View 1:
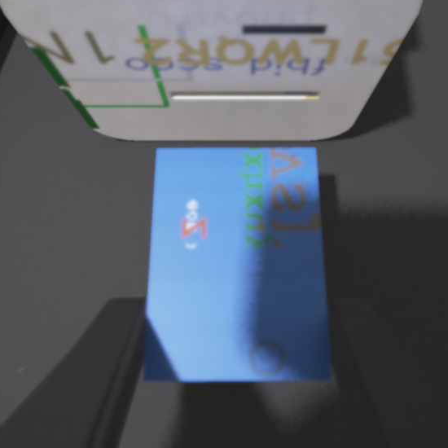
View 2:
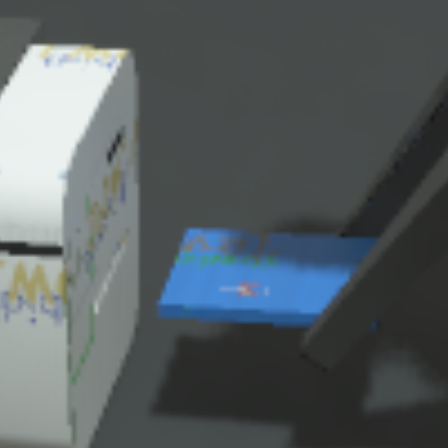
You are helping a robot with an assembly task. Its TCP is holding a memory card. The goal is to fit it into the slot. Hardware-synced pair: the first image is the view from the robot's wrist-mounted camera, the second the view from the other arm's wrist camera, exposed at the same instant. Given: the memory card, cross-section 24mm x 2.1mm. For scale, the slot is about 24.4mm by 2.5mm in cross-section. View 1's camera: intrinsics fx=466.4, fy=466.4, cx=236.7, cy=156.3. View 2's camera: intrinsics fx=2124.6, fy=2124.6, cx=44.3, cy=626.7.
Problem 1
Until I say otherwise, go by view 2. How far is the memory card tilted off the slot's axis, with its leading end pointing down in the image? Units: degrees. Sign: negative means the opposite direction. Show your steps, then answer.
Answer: Leading end at [173, 271]
20 mm back along its center line: [305, 278]
If it were straight, that would be at [305, 281]
The difference has a component of 3.0 px up in the image
At about 6.82 px/mm, that's 3.0 / 6.82 = 0.4 mm
Its tail end leans asin(0.4 / 20) = 1° that way, so its leading end points down in the image
Final answer: 1
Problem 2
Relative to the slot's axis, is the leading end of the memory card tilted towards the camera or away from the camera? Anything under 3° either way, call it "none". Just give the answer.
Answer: none
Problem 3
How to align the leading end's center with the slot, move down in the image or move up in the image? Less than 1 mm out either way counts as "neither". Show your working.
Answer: Leading end at [173, 271], slot at [111, 269]
Gap along the axis ≈ 9.9 mm
Pushed straight in, it lands at [109, 266]
Its miss has a component of 2.4 px up in the image
Scale that way ≈ 6.66 px/mm
Offset = 2.4 / 6.66 = 0.4 mm
Final answer: neither
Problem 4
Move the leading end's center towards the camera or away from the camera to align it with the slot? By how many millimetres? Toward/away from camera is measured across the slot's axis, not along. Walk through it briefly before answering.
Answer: View 2: leading end at [173, 271], slot at [111, 269]
View 1: leading end at [236, 149], slot at [244, 95]
Let g be the gap along the axis, d the offset away from view 2's camera, and s the offset downward in view 2
s ≈ -0.4 mm
In view 2 it looks 9.4 mm out along the axis: 0.98 g + 0.2 d = 9.4
In view 1 it looks -1.3 mm across the axis (right is positive): 0.87 d - 0.5 s = -1.3
Solving: g = 9.9 mm, d = -1.7 mm
Final answer: 1.7 mm away
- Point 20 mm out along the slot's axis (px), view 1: [245, 216]
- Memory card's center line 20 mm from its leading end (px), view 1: [236, 284]
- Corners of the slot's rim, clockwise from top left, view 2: [127, 225], [127, 239], [94, 315], [93, 300]
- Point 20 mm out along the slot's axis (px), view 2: [240, 279]
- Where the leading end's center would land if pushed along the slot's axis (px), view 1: [236, 91]
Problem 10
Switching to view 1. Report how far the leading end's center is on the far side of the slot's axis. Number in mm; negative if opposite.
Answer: -1.1
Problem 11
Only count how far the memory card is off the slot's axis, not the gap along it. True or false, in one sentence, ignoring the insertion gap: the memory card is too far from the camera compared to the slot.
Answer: False, it is not too far from the camera.
